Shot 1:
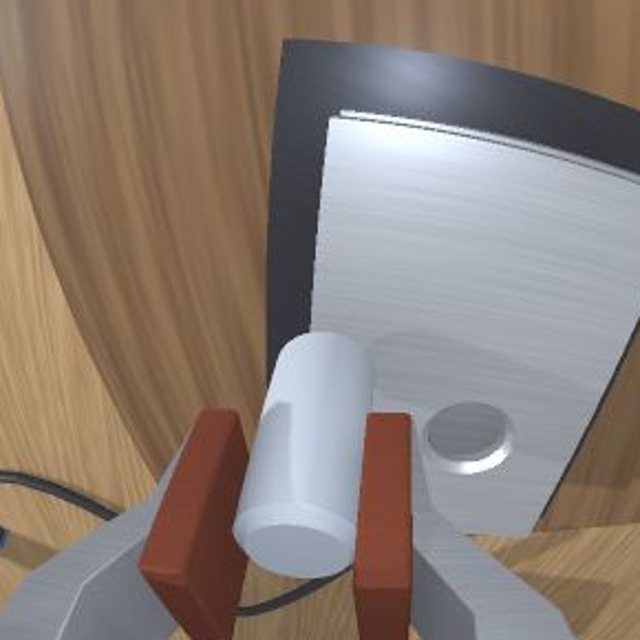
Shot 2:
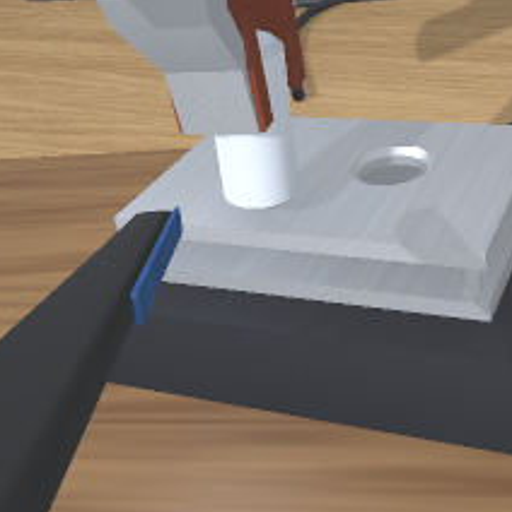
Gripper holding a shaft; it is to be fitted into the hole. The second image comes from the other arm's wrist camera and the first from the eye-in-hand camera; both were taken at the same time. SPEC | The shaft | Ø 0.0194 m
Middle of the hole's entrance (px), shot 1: (468, 440)
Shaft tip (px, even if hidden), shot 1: (326, 365)
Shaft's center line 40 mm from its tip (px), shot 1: (298, 541)
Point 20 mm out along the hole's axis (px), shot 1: (476, 502)
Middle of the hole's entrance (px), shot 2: (391, 164)
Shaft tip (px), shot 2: (262, 196)
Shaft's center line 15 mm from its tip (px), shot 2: (255, 144)
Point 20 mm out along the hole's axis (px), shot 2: (383, 100)
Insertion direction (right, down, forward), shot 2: [0.13, 0.85, 0.51]
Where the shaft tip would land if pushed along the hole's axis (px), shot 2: (268, 222)
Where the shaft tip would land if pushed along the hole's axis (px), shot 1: (331, 344)
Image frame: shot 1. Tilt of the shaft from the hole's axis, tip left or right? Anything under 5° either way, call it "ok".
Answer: ok
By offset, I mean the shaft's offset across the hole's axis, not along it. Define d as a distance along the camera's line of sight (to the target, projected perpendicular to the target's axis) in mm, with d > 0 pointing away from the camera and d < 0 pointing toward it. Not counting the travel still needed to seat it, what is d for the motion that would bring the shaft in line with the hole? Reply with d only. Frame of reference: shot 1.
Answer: 27.1
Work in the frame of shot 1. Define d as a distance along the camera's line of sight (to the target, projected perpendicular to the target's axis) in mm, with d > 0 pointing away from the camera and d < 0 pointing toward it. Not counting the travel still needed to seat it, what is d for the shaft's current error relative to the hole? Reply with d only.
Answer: -27.1
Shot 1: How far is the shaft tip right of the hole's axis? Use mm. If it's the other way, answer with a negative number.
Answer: -31.4
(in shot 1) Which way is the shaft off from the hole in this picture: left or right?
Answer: left
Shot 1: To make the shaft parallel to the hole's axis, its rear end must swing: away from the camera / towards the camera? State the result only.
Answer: Towards
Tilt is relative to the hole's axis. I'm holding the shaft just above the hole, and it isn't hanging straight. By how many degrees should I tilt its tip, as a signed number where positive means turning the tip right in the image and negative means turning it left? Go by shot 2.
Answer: 4°
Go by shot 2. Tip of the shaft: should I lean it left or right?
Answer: Right.
